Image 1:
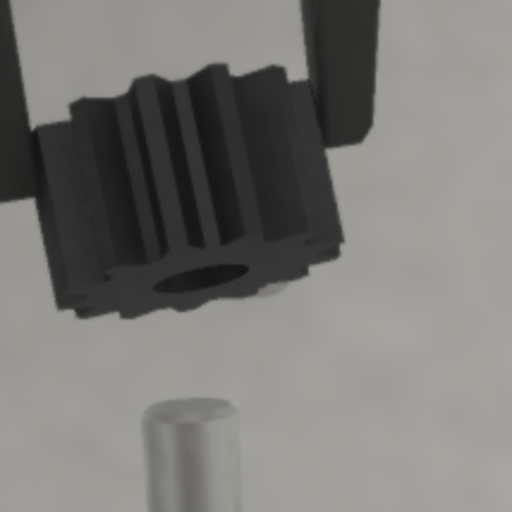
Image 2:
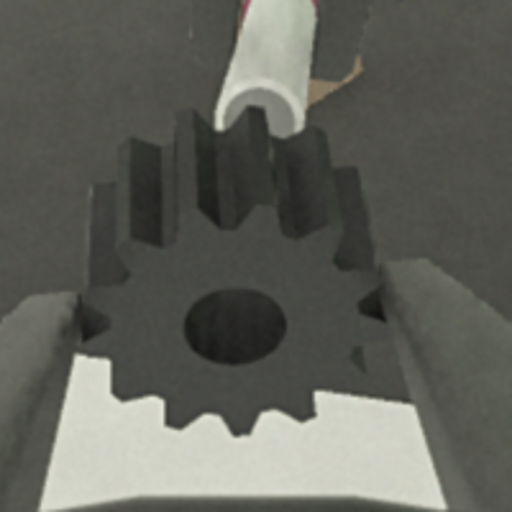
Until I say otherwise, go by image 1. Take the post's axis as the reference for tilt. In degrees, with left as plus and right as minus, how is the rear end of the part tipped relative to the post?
+8°
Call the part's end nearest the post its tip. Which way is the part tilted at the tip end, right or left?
Right
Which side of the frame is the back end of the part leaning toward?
Left
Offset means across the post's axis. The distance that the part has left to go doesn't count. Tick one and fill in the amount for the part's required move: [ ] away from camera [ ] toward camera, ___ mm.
Toward camera, 8.1 mm
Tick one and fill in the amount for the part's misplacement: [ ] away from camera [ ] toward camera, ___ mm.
Away from camera, 8.1 mm
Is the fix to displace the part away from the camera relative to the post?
No
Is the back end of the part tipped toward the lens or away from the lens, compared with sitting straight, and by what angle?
Away from the lens, 18°
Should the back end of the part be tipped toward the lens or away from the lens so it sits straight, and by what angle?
Toward the lens, 18°
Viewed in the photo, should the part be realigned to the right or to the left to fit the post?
Left
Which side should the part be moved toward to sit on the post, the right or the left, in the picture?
left
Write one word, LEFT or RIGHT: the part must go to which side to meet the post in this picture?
LEFT
